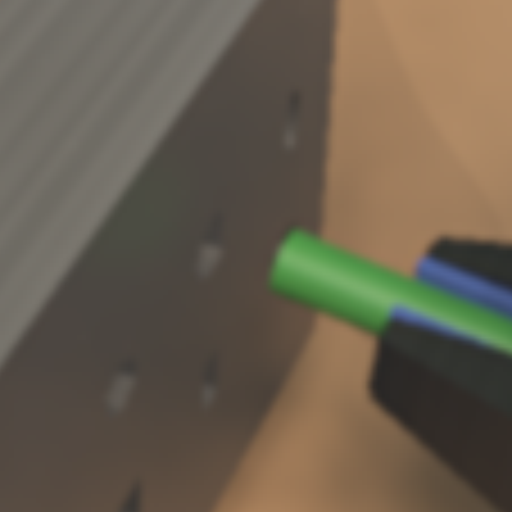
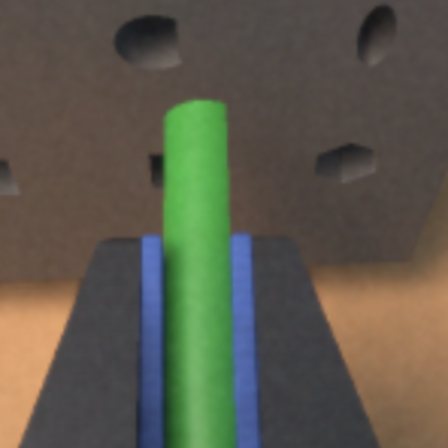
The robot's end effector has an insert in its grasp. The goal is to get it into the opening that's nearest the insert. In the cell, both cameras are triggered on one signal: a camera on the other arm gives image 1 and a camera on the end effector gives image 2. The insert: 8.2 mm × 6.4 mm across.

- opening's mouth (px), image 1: x=213, y=243
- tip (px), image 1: x=285, y=260
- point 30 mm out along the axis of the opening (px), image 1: x=449, y=326
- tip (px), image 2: x=203, y=122
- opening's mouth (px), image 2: x=154, y=43
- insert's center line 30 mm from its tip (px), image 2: x=208, y=401
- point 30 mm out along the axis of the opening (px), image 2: x=160, y=303
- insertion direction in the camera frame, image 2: [-0.08, -0.87, 0.48]
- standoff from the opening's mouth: 7.4 mm
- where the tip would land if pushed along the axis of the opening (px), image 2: x=200, y=66
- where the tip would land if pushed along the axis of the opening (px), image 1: x=229, y=241
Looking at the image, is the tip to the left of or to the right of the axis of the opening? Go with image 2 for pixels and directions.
right
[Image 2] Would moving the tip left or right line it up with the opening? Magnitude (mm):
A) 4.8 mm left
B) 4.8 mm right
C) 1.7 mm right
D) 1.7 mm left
A
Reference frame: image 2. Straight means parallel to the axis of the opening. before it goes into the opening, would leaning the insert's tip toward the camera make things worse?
yes
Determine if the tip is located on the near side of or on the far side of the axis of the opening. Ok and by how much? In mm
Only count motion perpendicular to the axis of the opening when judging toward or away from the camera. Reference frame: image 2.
far side, 4.1 mm
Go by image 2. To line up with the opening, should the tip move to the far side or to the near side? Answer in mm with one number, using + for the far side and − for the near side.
-4.1
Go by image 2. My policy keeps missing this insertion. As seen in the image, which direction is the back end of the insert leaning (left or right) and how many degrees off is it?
Left, 2 degrees
